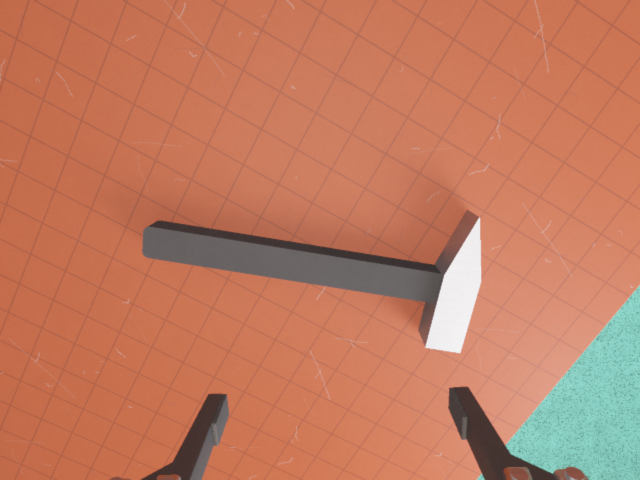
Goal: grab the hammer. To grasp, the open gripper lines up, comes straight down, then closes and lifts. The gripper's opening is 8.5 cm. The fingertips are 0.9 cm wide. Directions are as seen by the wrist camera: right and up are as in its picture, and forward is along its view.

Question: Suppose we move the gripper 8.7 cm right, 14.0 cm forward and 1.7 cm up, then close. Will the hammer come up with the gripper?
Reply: Yes.

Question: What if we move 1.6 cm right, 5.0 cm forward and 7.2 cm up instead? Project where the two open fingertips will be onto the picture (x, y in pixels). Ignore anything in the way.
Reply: (281, 223) and (448, 216)
